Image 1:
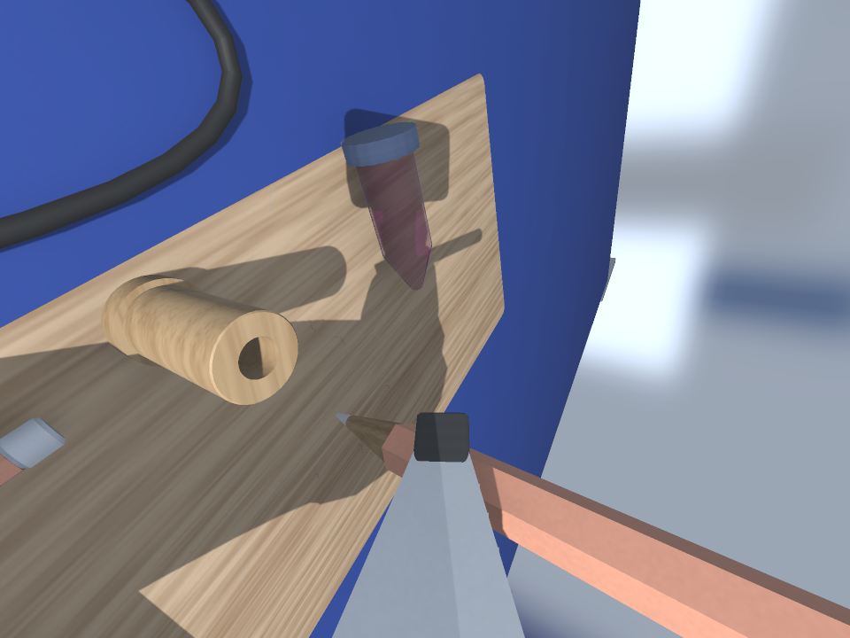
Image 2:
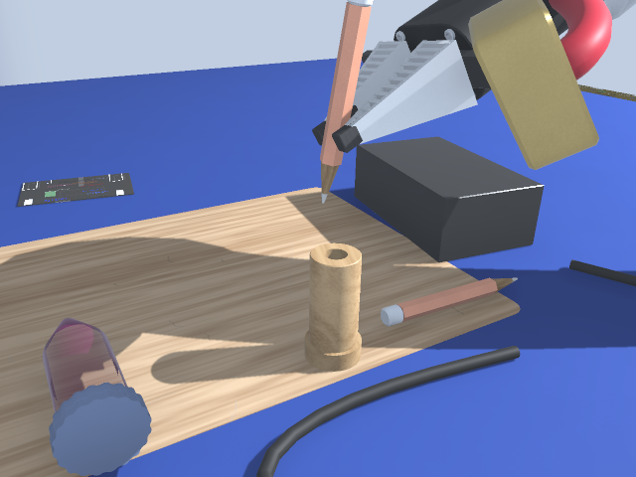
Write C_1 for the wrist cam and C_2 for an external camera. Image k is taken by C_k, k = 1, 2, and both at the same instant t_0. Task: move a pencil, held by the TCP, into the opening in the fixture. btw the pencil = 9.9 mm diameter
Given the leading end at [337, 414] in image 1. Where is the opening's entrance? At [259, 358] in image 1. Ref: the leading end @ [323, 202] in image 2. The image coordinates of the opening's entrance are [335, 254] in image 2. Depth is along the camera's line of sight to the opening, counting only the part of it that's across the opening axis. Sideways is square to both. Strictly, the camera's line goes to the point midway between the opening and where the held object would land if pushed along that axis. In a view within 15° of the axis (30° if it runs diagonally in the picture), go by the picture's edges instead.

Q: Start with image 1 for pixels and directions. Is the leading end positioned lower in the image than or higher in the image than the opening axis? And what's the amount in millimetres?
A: 5.1 mm lower
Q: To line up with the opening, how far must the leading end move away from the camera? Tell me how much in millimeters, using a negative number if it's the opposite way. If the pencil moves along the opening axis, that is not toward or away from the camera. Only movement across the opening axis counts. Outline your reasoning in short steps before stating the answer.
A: Image 1: leading end at [337, 414], opening at [259, 358]
Image 2: leading end at [323, 202], opening at [335, 254]
Let g be the gap along the axis, d the offset away from image 1's camera, and s the offset downward in image 1
s ≈ 5.1 mm
In image 1 it looks 20.9 mm out along the axis: 0.61 g + 0.79 d - 0.03 s = 20.9
In image 2 it looks 22.8 mm out along the axis: 0.89 g + 0.24 d + 0.38 s = 22.8
Solving: g = 20.5 mm, d = 10.8 mm
So: -10.8
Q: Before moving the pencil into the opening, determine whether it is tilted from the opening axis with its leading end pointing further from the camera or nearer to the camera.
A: Further
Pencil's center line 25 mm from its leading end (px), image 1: [417, 454]
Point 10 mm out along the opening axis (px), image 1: [286, 368]
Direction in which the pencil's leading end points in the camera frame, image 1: [-0.76, -0.13, 0.64]
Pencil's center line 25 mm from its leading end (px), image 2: [332, 151]
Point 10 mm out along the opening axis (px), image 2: [336, 233]
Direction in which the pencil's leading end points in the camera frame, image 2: [-0.16, 0.86, 0.49]
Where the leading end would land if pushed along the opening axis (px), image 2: [322, 243]
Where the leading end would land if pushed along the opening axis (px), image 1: [281, 390]
